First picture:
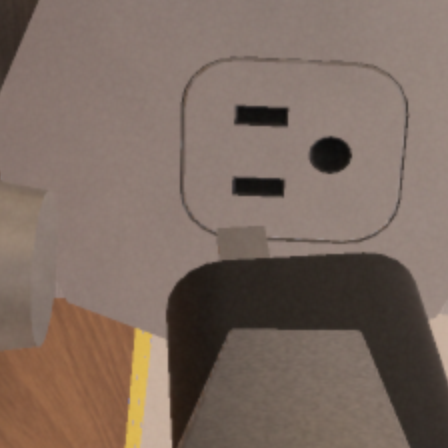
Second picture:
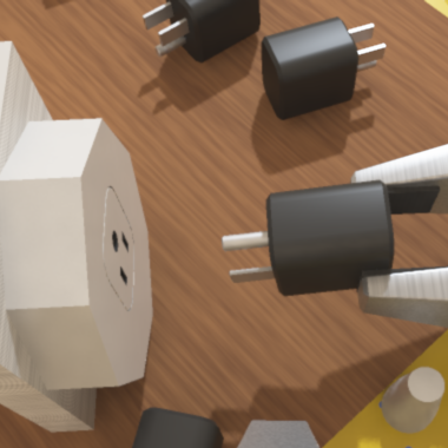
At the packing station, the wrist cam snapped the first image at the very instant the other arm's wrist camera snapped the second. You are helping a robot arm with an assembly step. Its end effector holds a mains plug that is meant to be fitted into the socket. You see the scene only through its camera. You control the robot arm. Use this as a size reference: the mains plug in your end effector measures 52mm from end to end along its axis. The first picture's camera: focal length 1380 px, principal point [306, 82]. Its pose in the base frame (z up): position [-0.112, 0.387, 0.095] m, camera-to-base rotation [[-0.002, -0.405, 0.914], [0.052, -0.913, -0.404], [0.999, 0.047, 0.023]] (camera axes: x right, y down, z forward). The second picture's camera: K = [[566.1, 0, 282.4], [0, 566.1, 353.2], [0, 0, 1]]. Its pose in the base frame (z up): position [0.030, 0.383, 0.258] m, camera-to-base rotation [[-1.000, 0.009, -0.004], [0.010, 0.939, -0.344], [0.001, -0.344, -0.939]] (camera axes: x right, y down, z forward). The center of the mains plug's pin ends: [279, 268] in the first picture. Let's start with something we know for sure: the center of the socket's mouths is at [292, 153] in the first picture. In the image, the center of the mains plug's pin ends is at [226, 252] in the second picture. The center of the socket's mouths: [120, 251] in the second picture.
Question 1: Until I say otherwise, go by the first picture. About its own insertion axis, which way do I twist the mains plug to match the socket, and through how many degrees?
Clockwise, through 2 degrees.

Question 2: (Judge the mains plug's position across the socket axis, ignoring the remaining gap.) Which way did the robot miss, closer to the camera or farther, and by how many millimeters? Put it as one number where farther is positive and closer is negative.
-2 mm

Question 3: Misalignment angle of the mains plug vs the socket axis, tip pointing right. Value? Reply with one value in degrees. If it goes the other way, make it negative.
-7

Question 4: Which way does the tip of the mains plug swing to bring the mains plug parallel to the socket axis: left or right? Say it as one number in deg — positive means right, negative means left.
7
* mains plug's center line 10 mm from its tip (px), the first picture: [287, 313]
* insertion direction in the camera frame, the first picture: [0.00, -0.45, 0.89]
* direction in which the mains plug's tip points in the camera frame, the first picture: [-0.12, -0.45, 0.88]
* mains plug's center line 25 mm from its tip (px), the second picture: [303, 243]
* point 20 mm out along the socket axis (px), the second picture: [182, 248]
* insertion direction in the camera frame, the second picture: [-1.00, 0.05, -0.02]
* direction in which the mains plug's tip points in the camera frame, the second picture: [-0.99, 0.10, 0.09]
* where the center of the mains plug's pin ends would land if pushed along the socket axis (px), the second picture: [121, 257]
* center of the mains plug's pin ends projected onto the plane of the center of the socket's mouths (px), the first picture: [282, 144]

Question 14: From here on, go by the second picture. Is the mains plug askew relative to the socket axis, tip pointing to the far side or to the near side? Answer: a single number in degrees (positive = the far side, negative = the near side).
6

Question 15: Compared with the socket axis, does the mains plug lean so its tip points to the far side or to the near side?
far side
